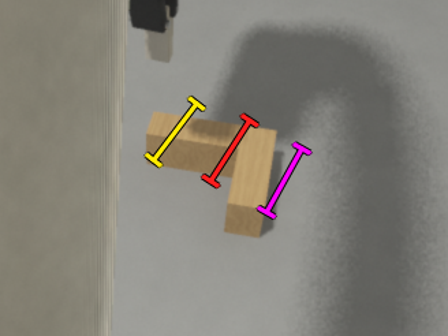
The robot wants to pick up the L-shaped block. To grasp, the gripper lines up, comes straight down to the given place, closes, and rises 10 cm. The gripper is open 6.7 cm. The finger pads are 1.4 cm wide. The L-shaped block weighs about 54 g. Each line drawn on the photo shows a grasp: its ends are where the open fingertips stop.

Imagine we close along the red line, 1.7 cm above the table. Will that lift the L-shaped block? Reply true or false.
true
